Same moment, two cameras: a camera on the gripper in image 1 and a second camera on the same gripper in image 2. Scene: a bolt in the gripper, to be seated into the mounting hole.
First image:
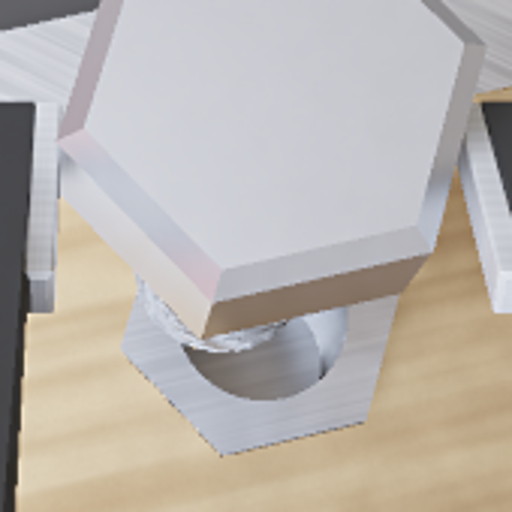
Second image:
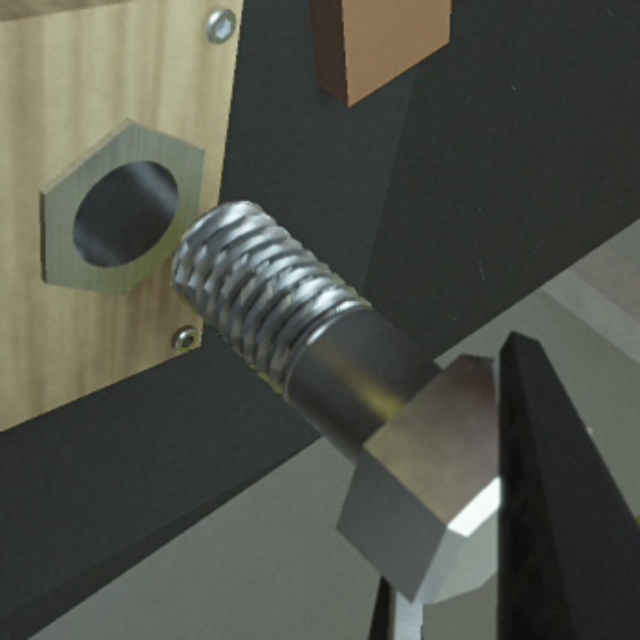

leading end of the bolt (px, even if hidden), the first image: (219, 268)
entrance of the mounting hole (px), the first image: (262, 315)
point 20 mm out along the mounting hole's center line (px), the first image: (274, 279)
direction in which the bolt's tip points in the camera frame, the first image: [-0.02, 0.26, 0.97]
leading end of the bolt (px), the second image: (216, 249)
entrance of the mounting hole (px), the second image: (127, 215)
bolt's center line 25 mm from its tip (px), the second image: (317, 343)
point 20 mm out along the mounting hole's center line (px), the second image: (200, 282)
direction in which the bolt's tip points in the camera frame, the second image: [-0.69, -0.64, 0.34]
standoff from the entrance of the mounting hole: 19.8 mm
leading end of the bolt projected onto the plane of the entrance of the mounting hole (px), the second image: (142, 183)
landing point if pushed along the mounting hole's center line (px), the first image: (212, 304)
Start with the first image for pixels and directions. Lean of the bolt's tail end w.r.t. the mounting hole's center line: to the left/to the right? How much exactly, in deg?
1° right
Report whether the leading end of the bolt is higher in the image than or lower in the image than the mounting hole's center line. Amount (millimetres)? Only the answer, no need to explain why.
1.3 mm higher
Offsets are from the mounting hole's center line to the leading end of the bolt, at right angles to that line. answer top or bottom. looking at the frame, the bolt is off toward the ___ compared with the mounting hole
top
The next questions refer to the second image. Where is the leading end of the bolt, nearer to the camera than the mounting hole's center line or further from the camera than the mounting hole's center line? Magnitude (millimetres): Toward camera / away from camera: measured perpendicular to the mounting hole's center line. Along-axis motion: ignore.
2.5 mm nearer
